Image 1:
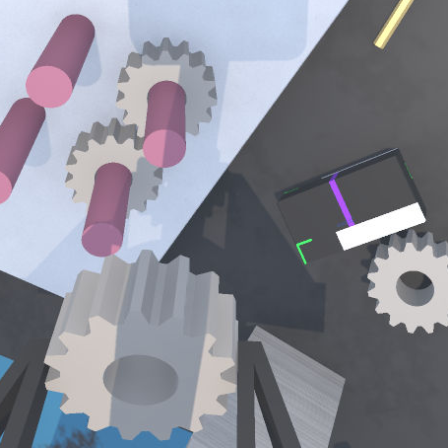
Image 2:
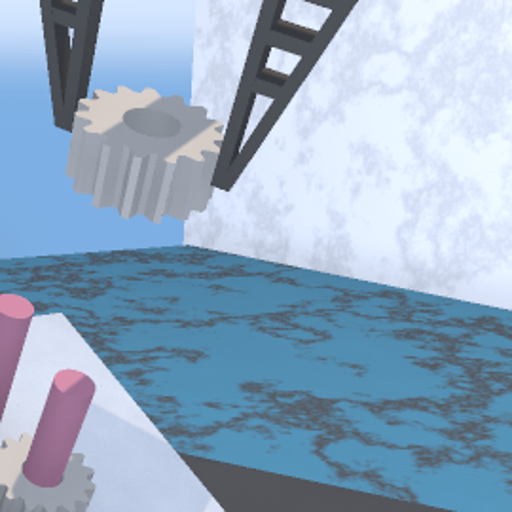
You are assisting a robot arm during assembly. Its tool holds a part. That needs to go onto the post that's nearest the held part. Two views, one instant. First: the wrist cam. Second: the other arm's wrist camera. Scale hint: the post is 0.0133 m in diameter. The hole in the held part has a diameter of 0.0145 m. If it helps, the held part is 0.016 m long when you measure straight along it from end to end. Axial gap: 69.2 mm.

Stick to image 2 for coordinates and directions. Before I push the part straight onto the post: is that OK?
Not yet. Tilt the part's rear end 6° right and 4° farther from the camera, pivoting on its leading end. Shift the part 2.2 mm right and 3.4 mm farther from the camera. Then guide it straight on.
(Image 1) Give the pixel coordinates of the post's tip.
[164, 148]
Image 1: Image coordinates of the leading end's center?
[151, 316]
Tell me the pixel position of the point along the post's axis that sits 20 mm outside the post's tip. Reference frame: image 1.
[162, 181]
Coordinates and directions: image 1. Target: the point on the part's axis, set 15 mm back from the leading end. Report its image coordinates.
[141, 377]
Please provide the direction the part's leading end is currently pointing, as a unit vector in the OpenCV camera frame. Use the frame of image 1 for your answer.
[0.00, -0.48, 0.88]
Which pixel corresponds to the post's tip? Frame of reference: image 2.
[74, 383]
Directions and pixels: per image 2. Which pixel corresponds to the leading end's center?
[139, 181]
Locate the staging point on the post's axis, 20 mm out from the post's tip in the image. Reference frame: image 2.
[93, 331]
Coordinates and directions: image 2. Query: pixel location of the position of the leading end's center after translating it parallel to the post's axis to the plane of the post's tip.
[65, 387]
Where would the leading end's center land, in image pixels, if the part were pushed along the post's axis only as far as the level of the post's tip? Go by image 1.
[160, 159]
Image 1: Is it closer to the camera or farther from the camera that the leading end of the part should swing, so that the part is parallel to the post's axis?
farther
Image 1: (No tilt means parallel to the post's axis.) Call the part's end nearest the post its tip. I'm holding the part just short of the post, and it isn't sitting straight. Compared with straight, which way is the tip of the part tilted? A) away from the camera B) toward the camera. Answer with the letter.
B
